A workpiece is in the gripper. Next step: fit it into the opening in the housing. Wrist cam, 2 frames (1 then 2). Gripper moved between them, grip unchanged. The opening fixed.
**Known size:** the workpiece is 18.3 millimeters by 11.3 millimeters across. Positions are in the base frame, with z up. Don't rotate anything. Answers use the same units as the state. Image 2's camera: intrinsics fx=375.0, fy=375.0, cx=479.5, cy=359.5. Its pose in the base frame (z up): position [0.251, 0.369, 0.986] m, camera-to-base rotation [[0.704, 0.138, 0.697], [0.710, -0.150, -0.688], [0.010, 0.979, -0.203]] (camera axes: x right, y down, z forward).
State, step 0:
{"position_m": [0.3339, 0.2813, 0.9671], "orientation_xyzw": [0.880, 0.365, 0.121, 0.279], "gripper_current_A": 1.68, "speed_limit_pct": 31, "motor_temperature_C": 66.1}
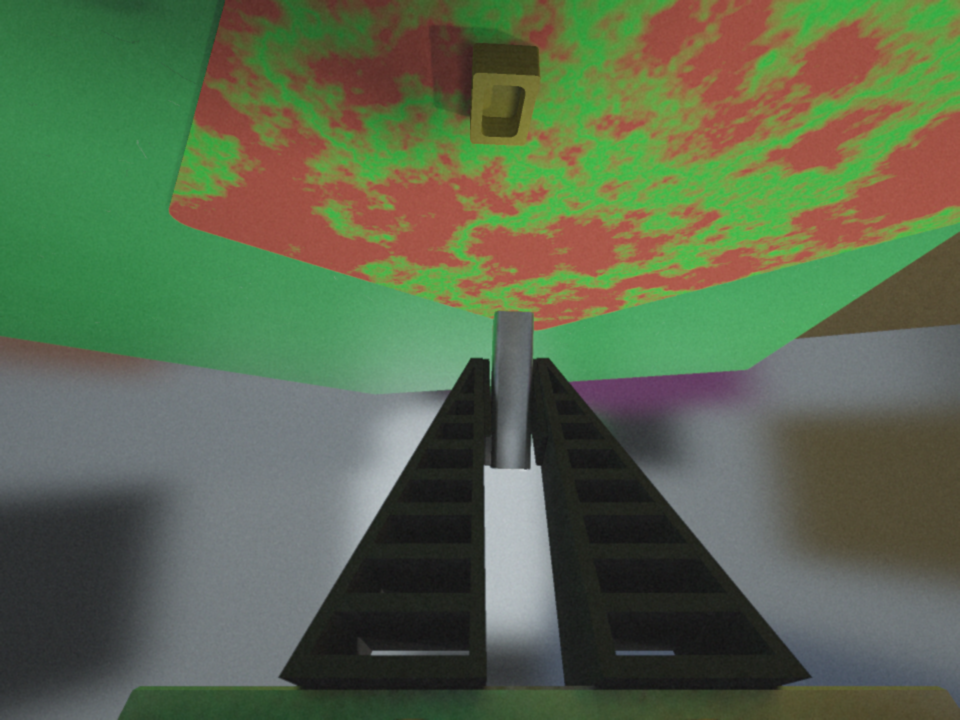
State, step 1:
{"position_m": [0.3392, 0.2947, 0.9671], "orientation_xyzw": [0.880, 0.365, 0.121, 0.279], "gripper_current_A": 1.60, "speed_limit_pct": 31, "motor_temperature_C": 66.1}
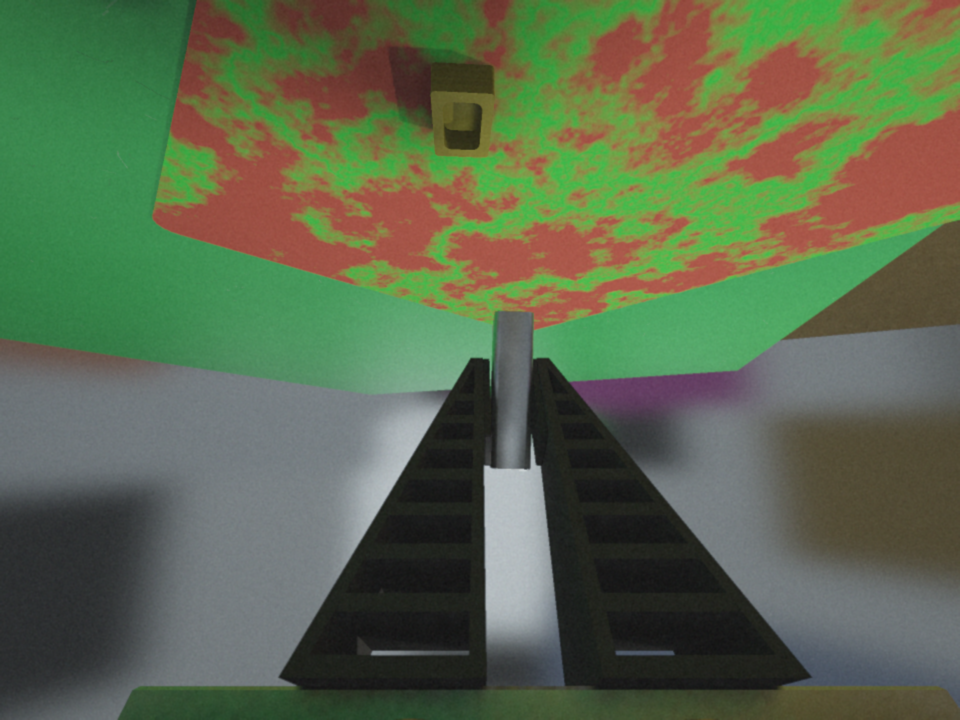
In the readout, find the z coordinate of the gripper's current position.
0.9671
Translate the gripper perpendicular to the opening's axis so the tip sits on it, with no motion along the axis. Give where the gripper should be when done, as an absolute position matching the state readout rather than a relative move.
[0.3284, 0.2840, 0.9671]
